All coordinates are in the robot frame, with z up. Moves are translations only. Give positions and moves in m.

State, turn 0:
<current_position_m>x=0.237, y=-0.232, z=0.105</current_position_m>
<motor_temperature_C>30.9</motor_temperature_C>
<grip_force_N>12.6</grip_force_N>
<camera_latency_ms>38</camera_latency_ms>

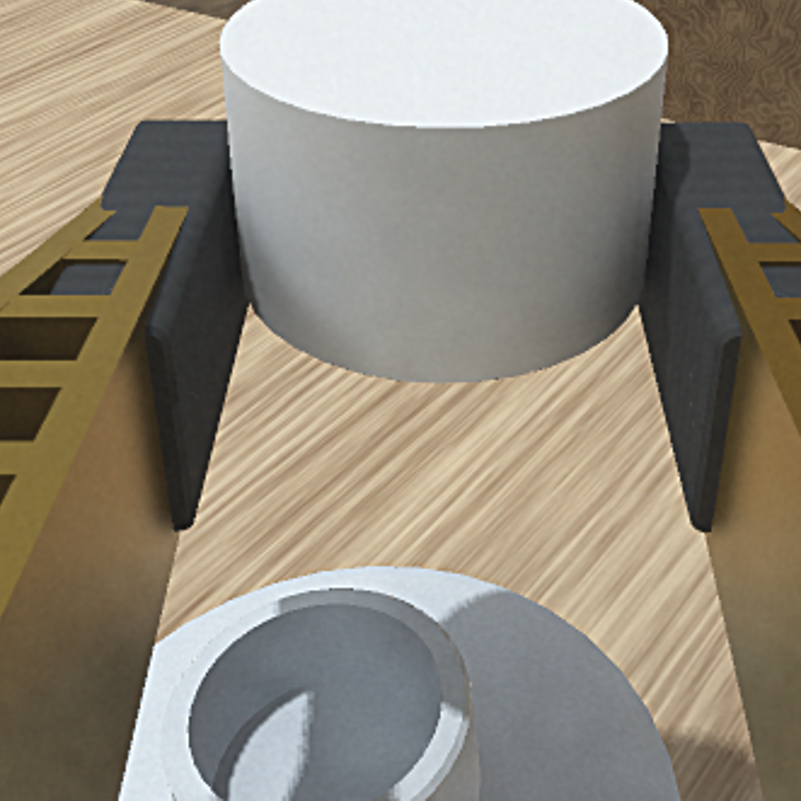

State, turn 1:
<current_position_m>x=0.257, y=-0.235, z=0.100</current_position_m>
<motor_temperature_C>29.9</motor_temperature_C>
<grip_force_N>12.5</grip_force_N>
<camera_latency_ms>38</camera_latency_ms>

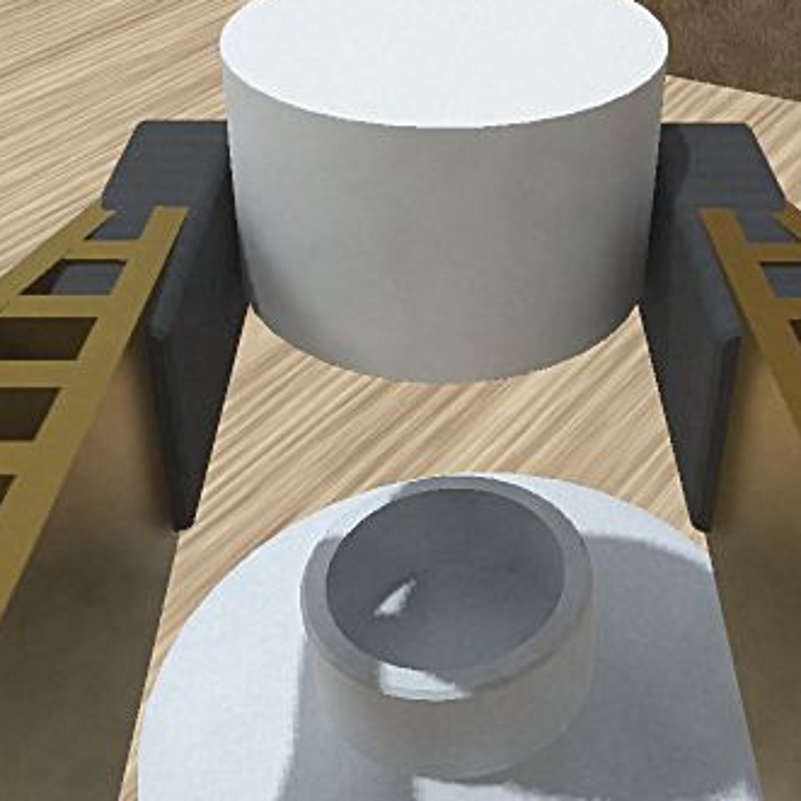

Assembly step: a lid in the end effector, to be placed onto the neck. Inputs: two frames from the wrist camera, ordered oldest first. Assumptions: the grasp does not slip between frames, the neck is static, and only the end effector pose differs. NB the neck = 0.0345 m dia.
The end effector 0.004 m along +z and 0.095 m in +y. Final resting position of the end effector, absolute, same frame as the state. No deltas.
x=0.257, y=-0.140, z=0.104
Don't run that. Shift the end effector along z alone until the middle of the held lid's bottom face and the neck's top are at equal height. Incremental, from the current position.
x=0.000, y=0.000, z=-0.040
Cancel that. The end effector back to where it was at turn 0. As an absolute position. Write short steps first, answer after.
Now at x=0.257, y=-0.235, z=0.100
Move by x=-0.020, y=0.003, z=0.005
x: 0.257 - 0.020 = 0.237
y: -0.235 + 0.003 = -0.232
z: 0.100 + 0.005 = 0.105
Final answer: x=0.237, y=-0.232, z=0.105
